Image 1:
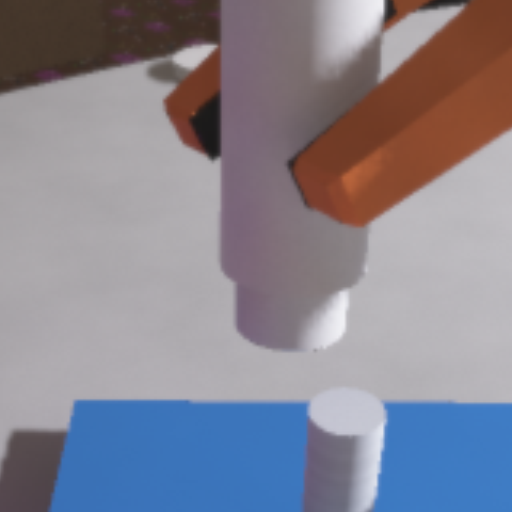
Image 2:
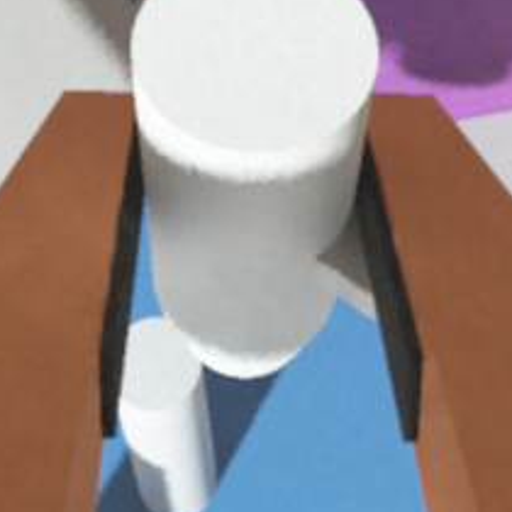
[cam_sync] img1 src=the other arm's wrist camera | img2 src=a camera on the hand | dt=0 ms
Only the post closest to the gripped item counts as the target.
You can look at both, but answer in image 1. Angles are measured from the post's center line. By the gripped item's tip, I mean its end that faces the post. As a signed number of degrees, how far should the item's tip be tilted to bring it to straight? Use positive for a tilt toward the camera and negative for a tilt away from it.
-4°

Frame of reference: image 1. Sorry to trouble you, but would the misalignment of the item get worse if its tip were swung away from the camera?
No

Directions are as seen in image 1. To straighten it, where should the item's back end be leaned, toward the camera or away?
It should be leaned toward the camera.

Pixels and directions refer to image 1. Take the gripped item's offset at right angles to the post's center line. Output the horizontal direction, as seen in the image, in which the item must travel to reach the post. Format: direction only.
right

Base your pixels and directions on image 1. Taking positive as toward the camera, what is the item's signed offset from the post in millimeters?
-6 mm

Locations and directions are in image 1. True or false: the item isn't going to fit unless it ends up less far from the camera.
True

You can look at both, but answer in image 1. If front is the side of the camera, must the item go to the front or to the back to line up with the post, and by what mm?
To the front, 6 mm.
